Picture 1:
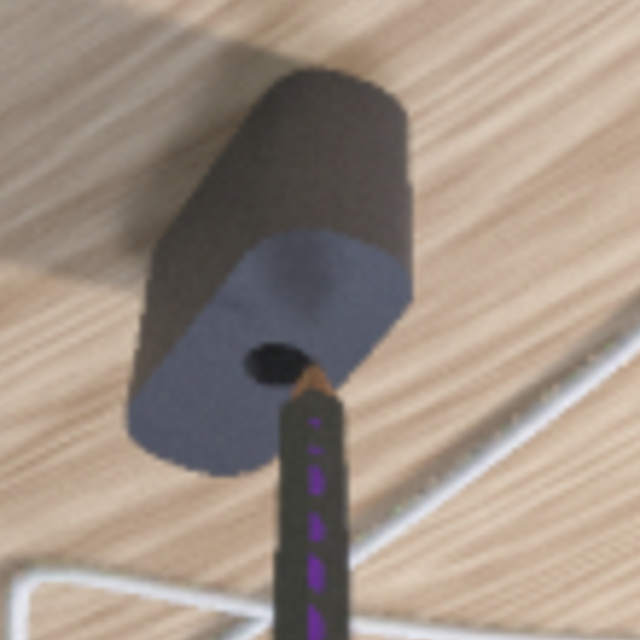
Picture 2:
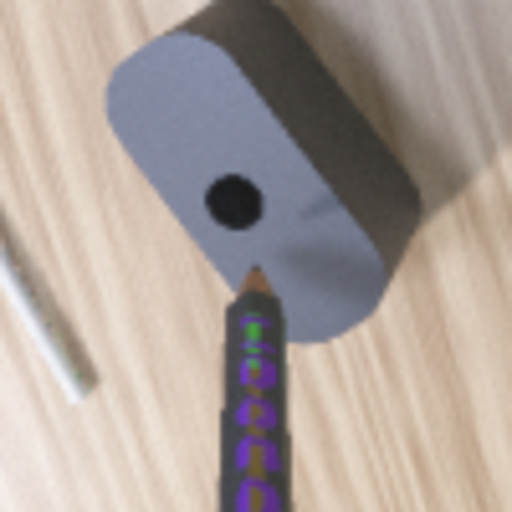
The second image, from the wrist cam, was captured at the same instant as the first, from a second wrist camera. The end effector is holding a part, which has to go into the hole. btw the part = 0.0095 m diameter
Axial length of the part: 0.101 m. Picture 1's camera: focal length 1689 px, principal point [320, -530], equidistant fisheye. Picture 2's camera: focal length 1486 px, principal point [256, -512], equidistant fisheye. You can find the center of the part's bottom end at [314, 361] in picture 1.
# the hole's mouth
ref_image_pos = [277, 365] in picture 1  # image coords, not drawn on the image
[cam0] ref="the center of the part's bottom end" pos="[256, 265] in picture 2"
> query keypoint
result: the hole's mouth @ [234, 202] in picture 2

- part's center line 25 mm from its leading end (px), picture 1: [313, 456]
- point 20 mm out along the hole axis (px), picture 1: [269, 469]
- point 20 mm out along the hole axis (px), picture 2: [198, 243]
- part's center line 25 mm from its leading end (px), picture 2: [256, 349]
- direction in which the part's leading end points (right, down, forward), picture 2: [0.00, 0.00, 1.00]
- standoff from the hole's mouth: 6.2 mm
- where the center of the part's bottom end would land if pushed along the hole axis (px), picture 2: [266, 252]
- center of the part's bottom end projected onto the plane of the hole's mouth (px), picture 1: [315, 329]
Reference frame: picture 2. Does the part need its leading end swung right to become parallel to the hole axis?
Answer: yes
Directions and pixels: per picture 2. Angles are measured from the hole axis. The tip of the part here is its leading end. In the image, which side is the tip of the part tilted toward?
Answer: Left
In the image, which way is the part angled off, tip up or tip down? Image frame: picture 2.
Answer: Tip up
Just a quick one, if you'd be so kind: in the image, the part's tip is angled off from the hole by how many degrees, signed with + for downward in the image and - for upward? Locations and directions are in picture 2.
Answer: -9°
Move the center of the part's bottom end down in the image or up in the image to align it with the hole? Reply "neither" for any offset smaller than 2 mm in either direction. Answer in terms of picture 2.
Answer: up
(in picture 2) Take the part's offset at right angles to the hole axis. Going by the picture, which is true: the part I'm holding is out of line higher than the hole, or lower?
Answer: lower
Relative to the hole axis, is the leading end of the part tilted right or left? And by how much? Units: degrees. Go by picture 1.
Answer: 1° left
